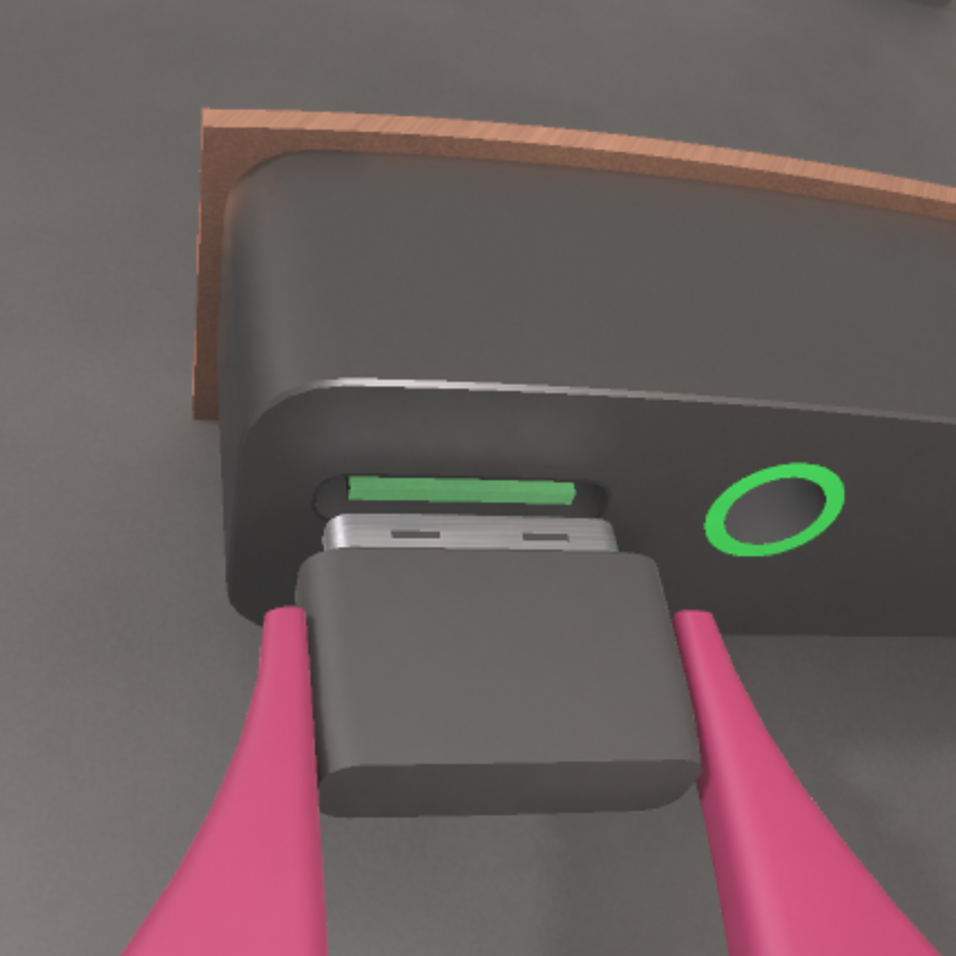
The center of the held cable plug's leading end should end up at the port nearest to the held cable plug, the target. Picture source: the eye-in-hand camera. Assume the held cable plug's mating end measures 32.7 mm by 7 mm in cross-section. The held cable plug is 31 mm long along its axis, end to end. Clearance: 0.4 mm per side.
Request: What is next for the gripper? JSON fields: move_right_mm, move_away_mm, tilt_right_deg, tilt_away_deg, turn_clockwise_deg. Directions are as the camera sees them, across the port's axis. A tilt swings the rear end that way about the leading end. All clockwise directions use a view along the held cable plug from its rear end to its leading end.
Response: {"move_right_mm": 0.0, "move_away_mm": 0.1, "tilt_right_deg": 0, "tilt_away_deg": 0, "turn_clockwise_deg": 0}
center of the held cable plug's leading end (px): (470, 533)
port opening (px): (464, 501)
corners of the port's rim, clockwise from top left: (321, 476), (613, 483), (594, 525), (313, 520)
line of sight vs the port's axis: 53 degrees
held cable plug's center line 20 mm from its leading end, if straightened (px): (498, 692)
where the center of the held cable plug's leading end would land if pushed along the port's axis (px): (464, 500)
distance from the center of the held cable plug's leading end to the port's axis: 0.1 mm
